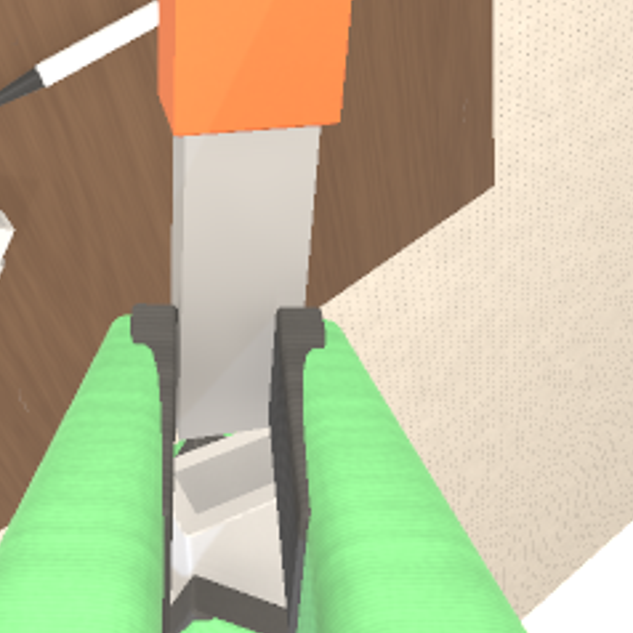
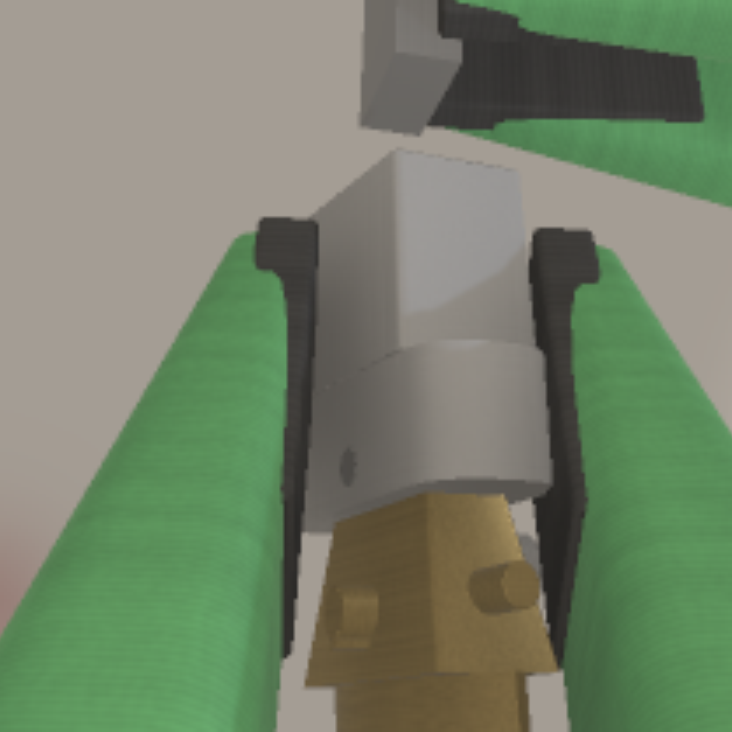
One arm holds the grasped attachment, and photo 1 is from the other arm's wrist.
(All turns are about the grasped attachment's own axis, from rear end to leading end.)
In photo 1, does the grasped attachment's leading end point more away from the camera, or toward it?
toward
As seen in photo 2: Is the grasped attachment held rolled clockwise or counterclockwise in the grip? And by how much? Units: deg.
25° clockwise
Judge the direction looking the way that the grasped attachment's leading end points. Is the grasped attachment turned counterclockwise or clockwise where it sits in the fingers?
clockwise
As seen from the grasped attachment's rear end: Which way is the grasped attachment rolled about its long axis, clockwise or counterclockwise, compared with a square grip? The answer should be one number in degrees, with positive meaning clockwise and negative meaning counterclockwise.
25
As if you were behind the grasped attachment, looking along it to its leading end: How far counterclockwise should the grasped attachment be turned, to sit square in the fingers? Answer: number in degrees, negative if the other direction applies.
25
